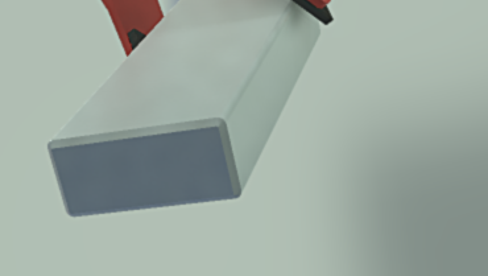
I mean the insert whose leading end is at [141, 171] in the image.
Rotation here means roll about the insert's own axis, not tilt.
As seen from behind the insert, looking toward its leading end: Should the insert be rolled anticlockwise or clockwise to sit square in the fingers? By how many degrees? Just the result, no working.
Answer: clockwise, 27°
